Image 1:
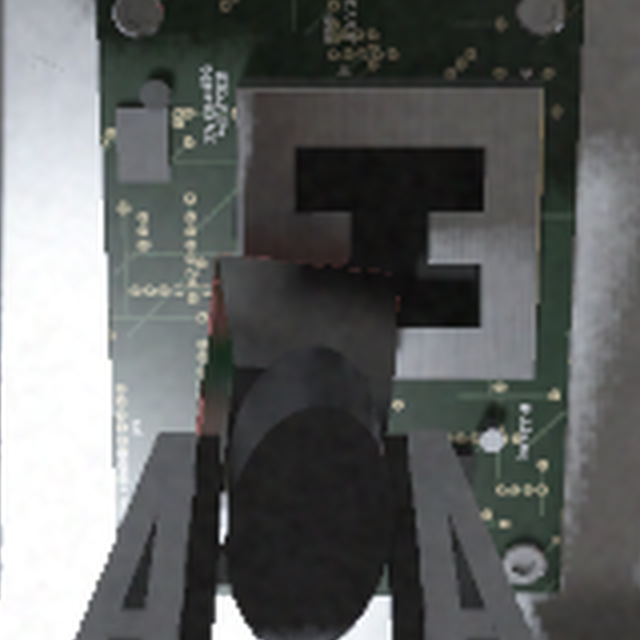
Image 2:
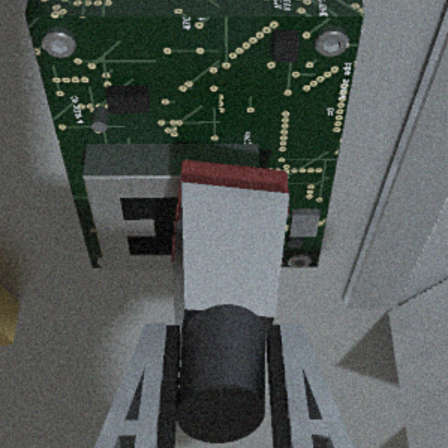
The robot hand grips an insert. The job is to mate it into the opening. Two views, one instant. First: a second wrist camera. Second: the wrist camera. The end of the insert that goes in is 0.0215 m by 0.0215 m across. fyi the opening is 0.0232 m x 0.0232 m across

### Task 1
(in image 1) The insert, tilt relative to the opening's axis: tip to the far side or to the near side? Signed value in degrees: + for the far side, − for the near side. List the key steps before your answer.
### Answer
Tip at [292, 341]
30 mm back along its center line: [301, 443]
If it were straight, that would be at [290, 432]
The difference has a component of 11.7 px to the far side
At about 9.03 px/mm, that's 11.7 / 9.03 = 1.3 mm
Its rear end leans asin(1.3 / 30) = 2° that way, so its tip points to the near side
Answer: -2
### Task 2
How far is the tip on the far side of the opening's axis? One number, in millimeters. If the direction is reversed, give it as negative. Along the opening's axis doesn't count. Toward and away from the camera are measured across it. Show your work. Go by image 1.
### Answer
Image 1: tip at [292, 341], opening at [389, 238]
Image 2: tip at [228, 196], opening at [175, 227]
Let g be the gap along the axis, d the offset away from image 1's camera, and s the offset to the right in image 1
s ≈ -13.2 mm
In image 1 it looks 9.5 mm out along the axis: 0.25 g + 0.96 d + 0.15 s = 9.5
In image 2 it looks -7.2 mm out along the axis: 0.82 g - 0.56 d + 0.1 s = -7.2
Solving: g = 0.8 mm, d = 11.7 mm
Answer: 11.7
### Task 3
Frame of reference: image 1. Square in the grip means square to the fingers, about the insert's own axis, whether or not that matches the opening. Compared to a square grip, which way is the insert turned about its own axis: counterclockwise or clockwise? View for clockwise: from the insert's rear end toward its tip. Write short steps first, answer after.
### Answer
Across its tip, its midline runs from [210, 333] to [373, 350]
Square in the fingers, that would run from [210, 343] to [373, 340]
So it's rolled about 7° clockwise
Answer: clockwise
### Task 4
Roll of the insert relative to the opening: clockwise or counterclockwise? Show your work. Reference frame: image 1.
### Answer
Across its tip, its midline runs from [210, 333] to [373, 350]
Matched to the opening, that would run from [210, 343] to [373, 340]
So it's rolled about 7° clockwise
Answer: clockwise
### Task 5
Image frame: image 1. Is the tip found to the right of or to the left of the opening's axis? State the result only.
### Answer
left
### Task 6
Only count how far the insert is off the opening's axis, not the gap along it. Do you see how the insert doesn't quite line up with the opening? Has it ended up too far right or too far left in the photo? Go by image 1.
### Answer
It's ended up too far left.
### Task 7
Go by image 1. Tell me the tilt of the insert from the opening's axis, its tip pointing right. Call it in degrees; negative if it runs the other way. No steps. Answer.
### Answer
-2
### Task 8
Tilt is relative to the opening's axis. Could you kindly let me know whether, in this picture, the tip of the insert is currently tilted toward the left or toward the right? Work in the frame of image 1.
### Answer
The tip is tilted toward the left.
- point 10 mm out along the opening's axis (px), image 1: [394, 259]
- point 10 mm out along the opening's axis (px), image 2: [174, 265]
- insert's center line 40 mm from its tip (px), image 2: [222, 366]
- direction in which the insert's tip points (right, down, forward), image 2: [0.03, -0.78, 0.62]
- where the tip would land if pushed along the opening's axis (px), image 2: [228, 193]
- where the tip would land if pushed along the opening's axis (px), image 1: [292, 339]
